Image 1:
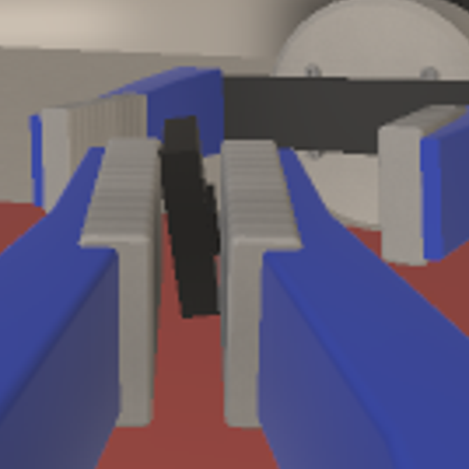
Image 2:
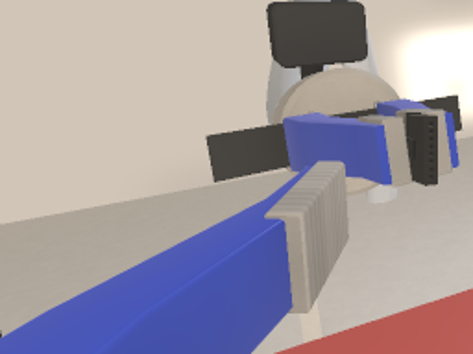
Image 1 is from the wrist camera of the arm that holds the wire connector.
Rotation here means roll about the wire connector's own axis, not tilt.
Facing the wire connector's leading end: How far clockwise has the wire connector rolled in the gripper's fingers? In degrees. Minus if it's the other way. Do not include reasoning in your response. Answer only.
8.3
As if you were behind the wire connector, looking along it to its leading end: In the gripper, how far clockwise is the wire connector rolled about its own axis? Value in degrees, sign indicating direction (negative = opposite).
-8.3
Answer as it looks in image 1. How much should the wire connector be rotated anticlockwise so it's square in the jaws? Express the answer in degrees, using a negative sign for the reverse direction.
-8.3
